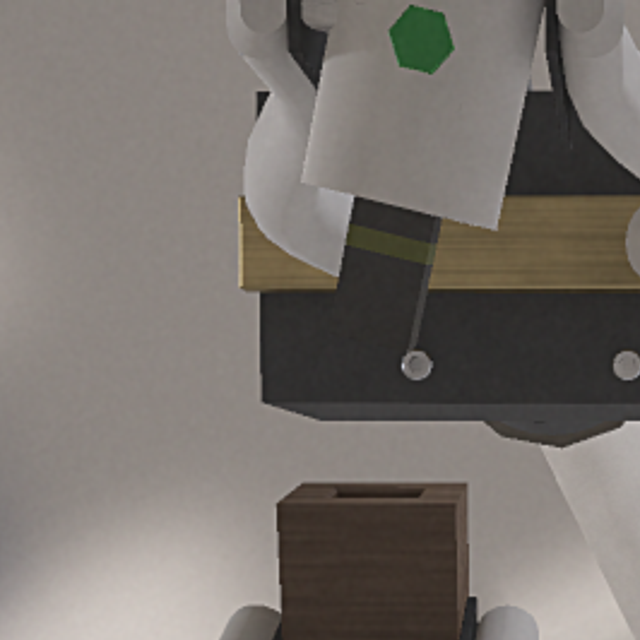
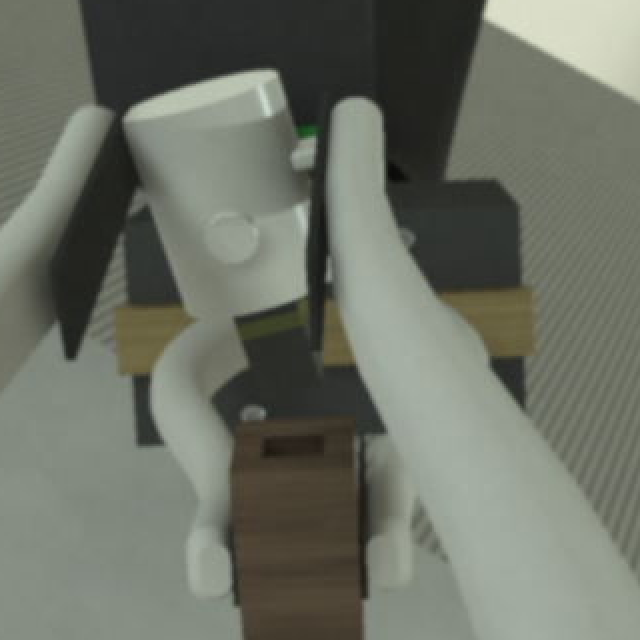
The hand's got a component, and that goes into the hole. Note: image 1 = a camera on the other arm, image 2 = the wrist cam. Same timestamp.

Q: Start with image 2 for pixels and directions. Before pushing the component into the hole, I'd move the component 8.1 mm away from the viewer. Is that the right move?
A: No. Swing the component's tail end 13° to the right, pivoting on its tip. Then make that move, and guide it straight in.
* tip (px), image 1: (372, 342)
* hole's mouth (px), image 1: (376, 492)
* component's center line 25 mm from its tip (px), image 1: (430, 48)
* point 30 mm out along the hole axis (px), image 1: (365, 121)
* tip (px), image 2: (293, 383)
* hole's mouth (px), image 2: (293, 443)
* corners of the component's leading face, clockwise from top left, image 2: (265, 380), (324, 365), (322, 386), (261, 401)
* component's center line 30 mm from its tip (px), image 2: (212, 136)
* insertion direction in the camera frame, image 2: [0.03, 0.95, 0.30]
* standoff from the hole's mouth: 12.2 mm
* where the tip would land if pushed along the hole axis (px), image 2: (299, 478)
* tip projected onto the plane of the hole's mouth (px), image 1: (376, 479)
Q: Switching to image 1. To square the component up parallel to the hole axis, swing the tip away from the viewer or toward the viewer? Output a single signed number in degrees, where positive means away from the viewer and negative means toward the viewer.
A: -2
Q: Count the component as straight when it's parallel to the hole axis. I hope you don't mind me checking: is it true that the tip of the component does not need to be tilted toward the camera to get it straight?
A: No
